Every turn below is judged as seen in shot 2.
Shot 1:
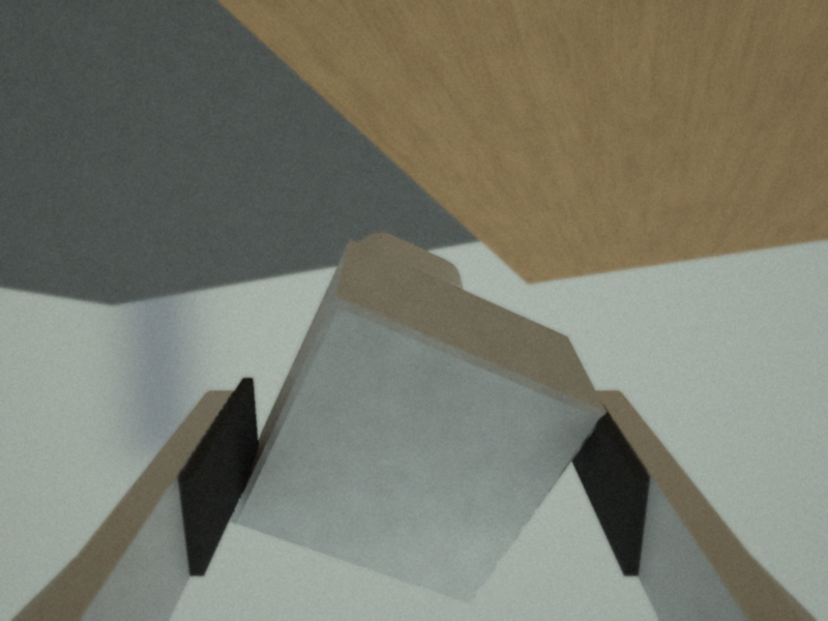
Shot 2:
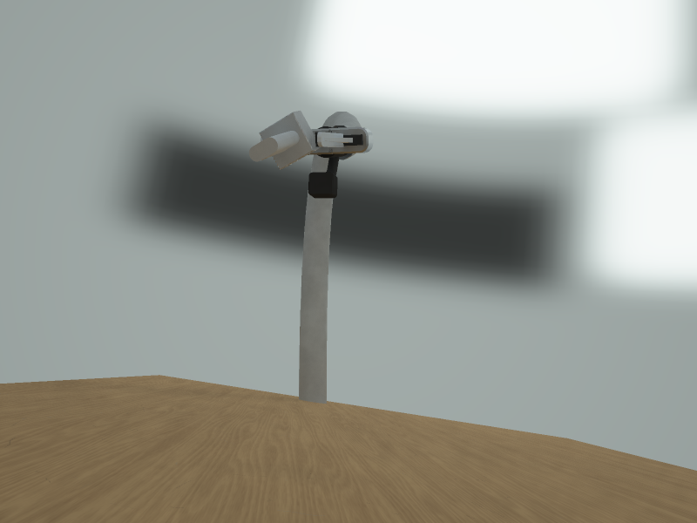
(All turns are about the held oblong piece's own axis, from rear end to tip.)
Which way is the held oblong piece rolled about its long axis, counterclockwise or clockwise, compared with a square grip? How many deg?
counterclockwise, 26°
